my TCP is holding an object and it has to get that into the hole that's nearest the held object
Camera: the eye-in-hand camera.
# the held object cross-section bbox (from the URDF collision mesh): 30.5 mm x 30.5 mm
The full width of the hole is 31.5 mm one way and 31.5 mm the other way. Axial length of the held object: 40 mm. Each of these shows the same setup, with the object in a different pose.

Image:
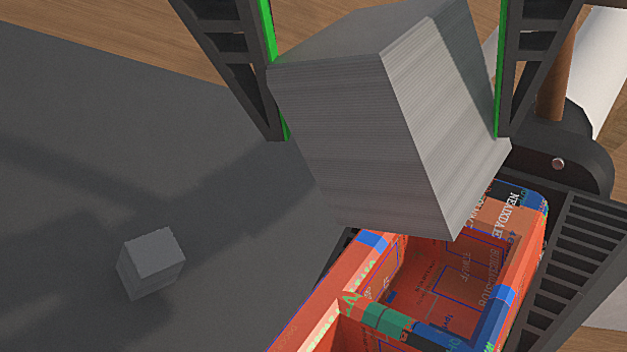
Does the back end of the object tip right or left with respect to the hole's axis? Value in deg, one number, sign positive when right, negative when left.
-17.6

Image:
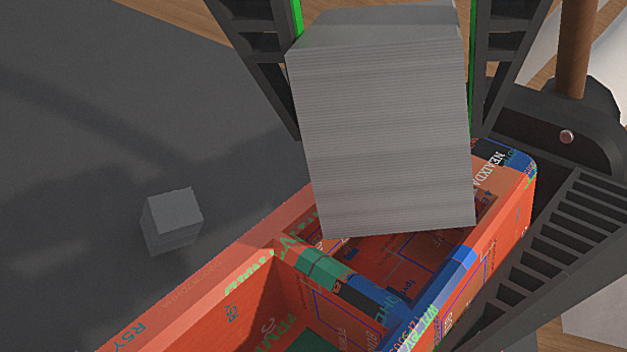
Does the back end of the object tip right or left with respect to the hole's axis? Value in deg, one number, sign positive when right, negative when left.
-3.9
